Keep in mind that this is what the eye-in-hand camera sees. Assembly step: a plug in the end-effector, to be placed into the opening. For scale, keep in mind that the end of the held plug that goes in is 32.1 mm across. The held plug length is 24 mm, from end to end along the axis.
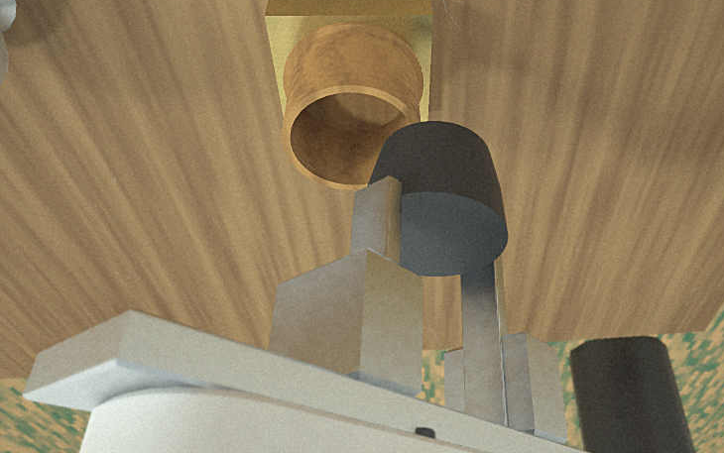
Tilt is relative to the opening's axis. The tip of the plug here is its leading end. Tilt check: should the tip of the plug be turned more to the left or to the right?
left
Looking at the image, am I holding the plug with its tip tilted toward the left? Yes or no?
No
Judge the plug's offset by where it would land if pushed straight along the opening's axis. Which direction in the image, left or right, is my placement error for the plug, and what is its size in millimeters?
Right, 21.0 mm
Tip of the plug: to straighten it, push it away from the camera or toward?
Away
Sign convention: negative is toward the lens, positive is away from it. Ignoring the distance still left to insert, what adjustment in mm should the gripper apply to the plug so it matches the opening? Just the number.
3.0
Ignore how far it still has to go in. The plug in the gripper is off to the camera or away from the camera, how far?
To the camera, 3.0 mm.
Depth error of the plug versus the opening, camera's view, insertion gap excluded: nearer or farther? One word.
nearer
